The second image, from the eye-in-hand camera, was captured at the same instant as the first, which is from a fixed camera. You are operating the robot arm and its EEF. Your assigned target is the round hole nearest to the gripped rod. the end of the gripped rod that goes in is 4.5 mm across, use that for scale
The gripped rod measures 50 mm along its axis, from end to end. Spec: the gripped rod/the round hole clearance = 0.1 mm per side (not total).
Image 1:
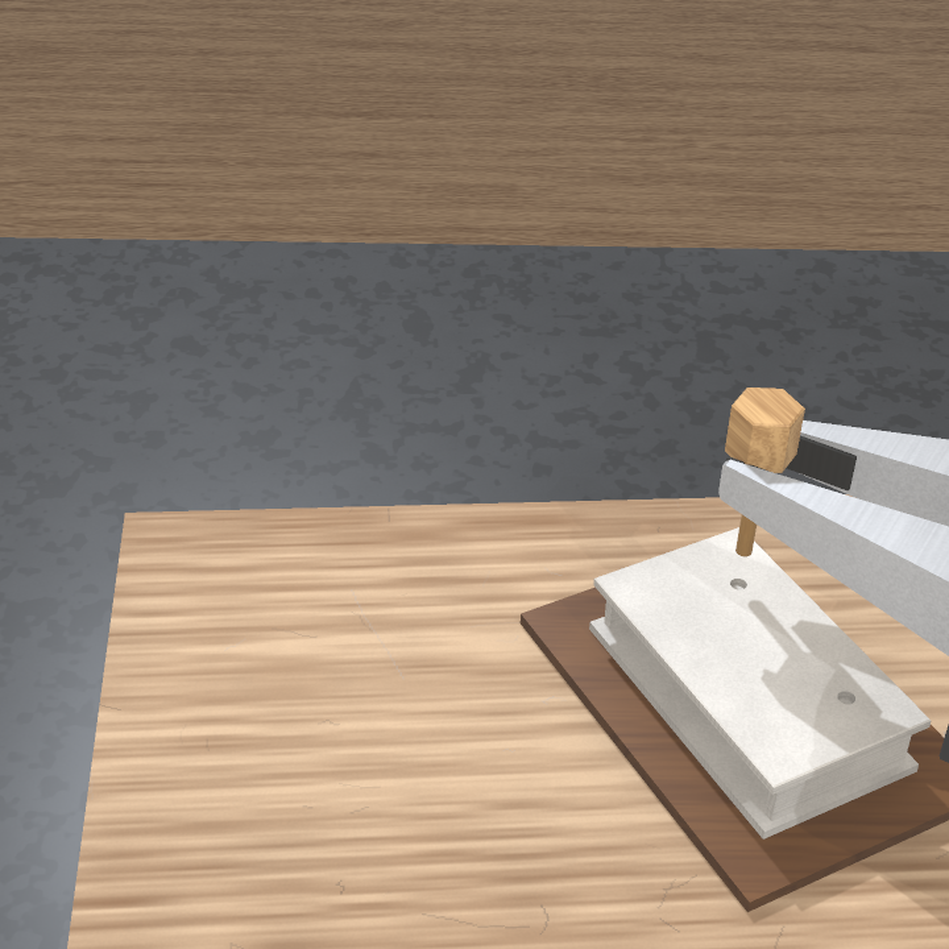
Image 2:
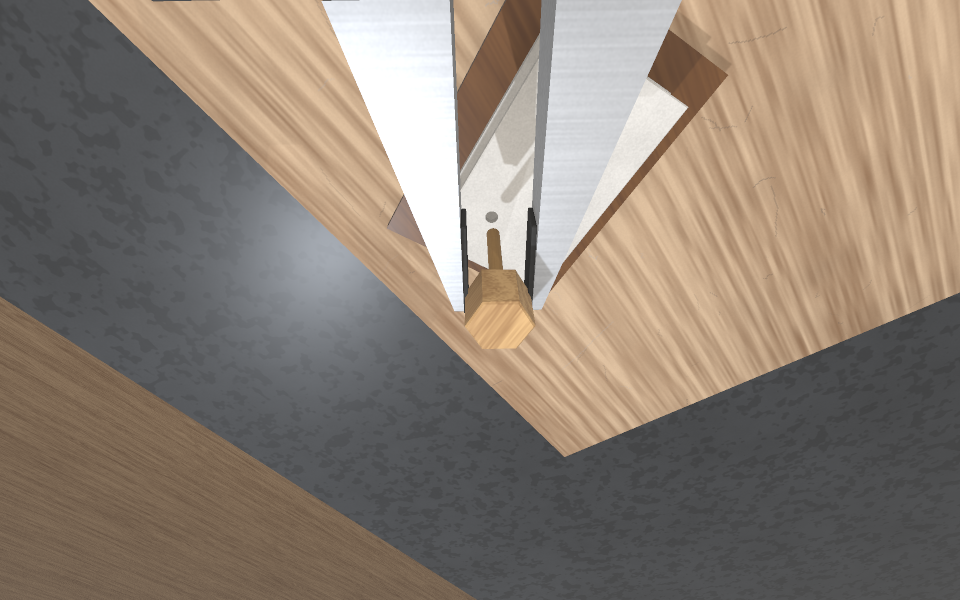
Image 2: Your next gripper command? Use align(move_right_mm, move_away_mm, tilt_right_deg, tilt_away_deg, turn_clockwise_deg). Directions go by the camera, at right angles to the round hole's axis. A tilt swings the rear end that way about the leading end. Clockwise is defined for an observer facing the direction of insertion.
align(0.0, -0.1, 0, 0, 0)

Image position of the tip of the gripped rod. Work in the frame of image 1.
(743, 551)

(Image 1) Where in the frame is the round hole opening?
(738, 584)

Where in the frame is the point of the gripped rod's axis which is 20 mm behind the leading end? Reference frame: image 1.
(753, 495)

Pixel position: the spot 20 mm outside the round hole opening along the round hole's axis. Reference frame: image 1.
(747, 529)

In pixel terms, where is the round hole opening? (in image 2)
(491, 217)

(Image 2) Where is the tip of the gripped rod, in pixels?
(493, 233)

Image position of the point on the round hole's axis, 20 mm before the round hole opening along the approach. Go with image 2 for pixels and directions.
(494, 245)

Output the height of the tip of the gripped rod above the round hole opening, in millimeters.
12.2 mm

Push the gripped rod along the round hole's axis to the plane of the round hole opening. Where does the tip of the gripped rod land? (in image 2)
(491, 217)

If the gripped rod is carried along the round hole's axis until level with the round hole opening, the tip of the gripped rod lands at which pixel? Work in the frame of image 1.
(738, 584)

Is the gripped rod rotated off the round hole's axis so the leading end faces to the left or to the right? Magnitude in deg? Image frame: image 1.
0 deg
